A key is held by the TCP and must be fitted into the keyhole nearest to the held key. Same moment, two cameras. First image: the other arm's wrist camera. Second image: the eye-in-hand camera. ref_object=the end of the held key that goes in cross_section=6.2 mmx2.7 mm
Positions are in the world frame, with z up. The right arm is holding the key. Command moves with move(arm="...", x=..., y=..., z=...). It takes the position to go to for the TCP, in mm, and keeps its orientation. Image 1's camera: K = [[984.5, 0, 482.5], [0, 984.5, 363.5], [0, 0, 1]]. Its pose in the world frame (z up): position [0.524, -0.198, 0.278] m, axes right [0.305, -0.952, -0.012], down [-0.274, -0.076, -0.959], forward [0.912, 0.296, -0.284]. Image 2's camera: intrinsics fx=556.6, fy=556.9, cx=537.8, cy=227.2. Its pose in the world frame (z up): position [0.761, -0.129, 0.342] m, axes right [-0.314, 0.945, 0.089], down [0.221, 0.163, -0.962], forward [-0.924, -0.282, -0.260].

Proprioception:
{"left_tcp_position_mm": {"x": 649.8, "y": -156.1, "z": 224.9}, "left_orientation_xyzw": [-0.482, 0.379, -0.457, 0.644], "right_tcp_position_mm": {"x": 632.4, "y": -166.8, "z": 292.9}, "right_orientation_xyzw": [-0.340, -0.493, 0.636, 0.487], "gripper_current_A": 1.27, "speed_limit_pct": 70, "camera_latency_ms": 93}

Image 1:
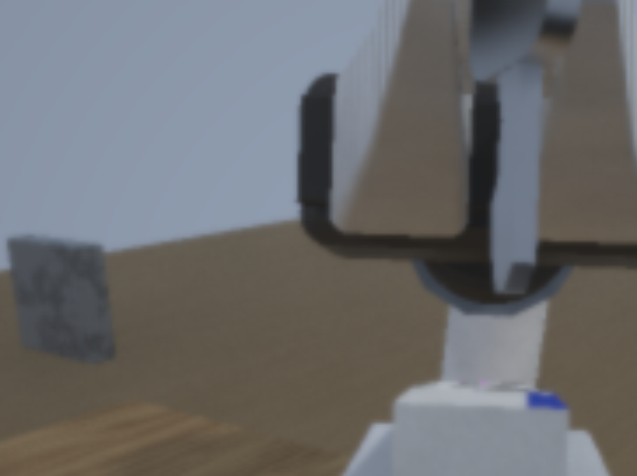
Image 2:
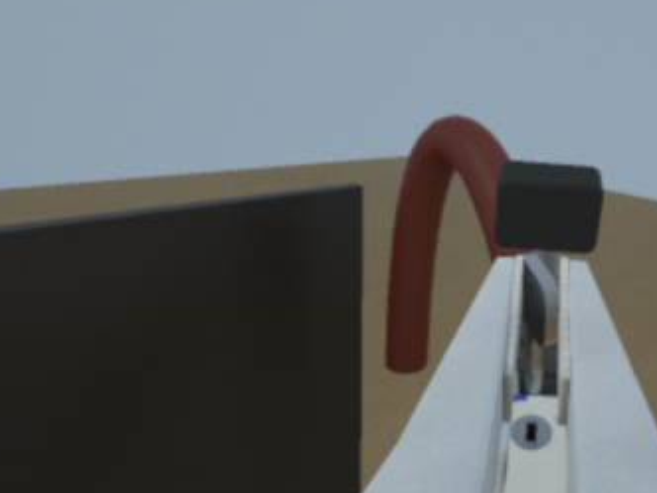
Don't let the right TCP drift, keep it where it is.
move(arm="right", x=632.4, y=-166.8, z=292.9)
